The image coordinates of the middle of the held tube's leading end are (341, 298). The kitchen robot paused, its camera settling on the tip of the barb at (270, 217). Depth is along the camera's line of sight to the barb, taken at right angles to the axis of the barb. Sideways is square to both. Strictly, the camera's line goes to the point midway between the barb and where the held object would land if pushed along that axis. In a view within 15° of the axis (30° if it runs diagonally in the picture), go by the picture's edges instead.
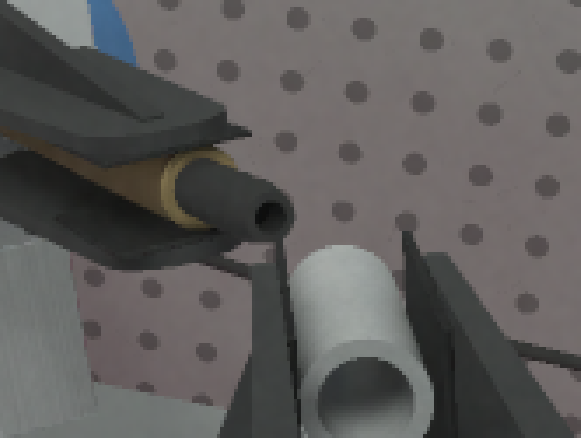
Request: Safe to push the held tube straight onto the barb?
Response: No. Swing the held tube's tail end 13° toward the top of the picture and 18° to the far side, pivoting on its leading end. Shift the held tube 5 mm toward the top of the picture and 1 mm to the far side. Then slide it straight on.
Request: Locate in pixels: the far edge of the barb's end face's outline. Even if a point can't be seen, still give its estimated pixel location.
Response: (292, 227)
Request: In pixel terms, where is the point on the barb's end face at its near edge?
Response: (249, 207)
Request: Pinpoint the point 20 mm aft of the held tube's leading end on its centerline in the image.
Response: (356, 363)
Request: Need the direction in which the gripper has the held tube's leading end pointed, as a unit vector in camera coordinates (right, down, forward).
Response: [0.00, -0.24, 0.97]
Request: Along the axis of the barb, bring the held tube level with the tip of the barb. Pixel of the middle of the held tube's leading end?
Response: (249, 253)
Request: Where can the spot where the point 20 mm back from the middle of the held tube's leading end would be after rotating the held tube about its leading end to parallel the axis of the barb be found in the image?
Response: (436, 345)
